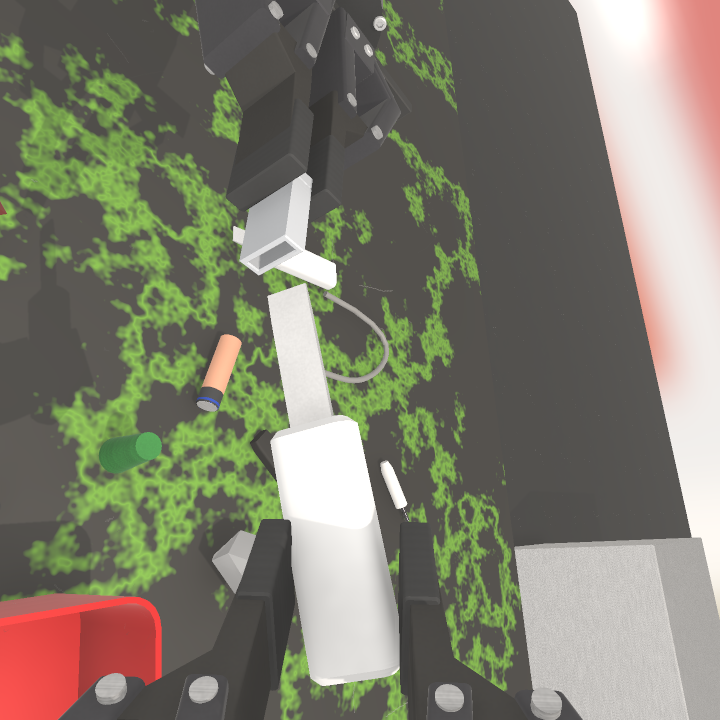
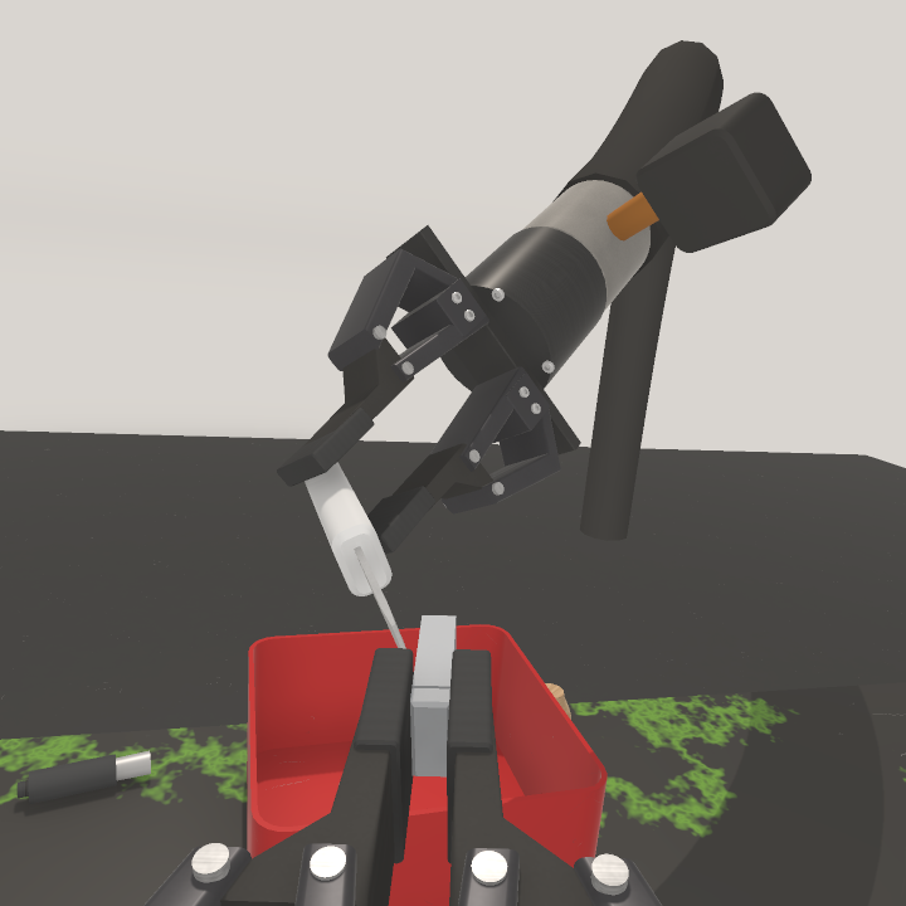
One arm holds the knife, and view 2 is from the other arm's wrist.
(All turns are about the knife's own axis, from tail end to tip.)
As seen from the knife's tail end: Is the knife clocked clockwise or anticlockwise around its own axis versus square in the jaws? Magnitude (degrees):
17 degrees anticlockwise
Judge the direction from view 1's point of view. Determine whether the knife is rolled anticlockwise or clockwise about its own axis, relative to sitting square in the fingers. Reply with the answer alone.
Anticlockwise
